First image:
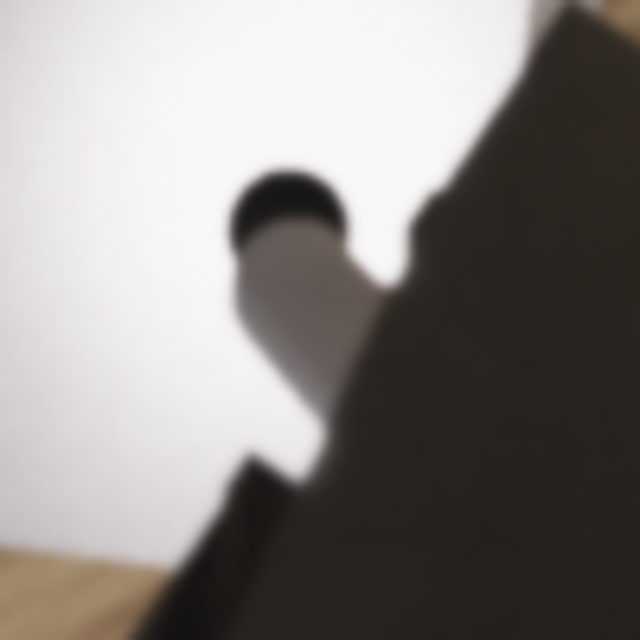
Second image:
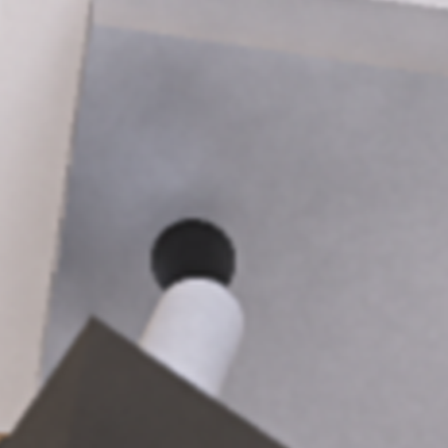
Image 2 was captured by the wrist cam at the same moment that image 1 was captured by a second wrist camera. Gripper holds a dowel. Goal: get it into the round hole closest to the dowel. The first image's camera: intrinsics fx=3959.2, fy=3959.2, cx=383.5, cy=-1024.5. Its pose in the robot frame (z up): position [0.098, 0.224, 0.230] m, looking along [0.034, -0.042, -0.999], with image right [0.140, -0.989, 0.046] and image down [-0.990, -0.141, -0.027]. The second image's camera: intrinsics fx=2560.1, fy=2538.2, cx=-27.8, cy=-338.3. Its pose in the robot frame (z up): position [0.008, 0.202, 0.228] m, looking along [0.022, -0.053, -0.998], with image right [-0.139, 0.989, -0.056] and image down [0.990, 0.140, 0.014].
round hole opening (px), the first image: (288, 229)
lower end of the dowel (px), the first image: (293, 290)
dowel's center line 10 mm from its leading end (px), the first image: (348, 347)
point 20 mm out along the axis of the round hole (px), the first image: (300, 381)
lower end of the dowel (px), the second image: (199, 322)
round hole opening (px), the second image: (193, 260)
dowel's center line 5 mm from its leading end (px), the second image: (187, 350)
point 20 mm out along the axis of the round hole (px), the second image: (203, 345)
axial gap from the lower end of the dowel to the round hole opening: 1.2 cm
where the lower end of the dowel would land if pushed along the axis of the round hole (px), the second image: (194, 274)
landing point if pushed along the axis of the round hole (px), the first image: (287, 208)
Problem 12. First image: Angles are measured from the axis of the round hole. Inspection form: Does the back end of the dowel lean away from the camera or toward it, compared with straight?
The back end leans 3.6° toward the camera.
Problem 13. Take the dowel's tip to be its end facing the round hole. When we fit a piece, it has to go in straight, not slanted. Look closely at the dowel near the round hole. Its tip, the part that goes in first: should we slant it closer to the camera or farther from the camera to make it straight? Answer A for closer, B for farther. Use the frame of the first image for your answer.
A
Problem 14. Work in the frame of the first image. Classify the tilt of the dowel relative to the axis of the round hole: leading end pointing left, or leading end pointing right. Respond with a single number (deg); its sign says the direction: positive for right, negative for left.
-11.0
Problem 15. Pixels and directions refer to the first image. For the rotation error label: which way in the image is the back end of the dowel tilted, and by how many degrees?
Right, 11.0°
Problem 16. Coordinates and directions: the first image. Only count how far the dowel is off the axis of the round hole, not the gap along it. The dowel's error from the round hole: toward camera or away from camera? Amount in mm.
Toward camera, 1 mm.
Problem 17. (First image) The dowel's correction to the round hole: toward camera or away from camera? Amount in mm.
Away from camera, 1 mm.
